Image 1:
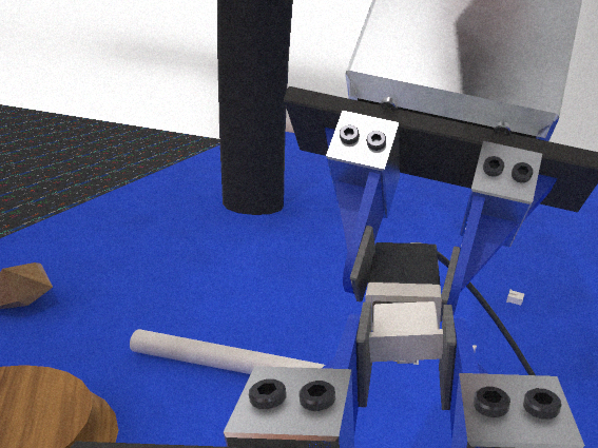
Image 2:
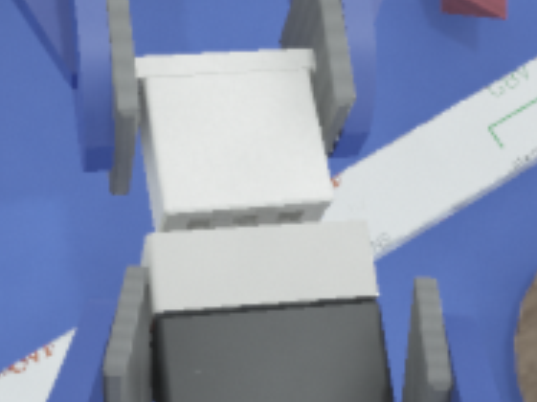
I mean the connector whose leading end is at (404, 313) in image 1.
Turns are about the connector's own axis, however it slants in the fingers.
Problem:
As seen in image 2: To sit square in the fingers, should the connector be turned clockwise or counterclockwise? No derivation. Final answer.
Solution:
Counterclockwise
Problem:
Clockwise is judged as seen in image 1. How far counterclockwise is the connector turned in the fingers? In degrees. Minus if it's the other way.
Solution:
+4
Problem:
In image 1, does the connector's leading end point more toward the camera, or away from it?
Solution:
Away
